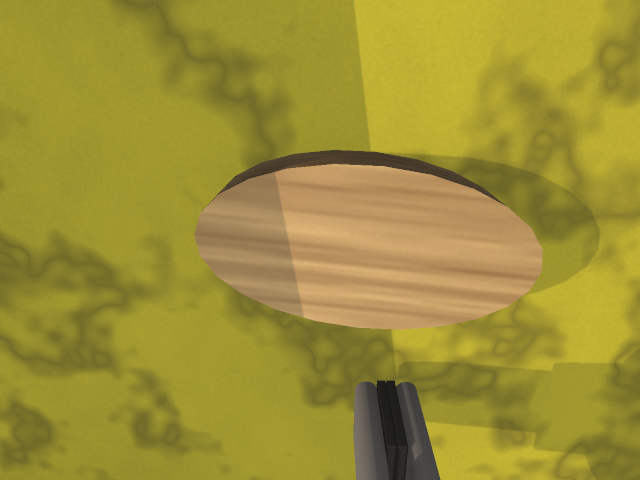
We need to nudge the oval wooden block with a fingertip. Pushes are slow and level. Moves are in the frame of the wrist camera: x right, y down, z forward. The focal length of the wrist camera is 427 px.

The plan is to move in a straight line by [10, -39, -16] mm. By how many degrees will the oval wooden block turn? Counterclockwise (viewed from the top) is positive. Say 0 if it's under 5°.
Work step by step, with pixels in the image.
The push goes from [383, 410] to [437, 267].
In the image, it goes mostly up.
The center of mass is at [366, 239].
The push's line passes right of the center of mass.
Pushing up, right of the center of mass, turns it counterclockwise.
Answer: 30
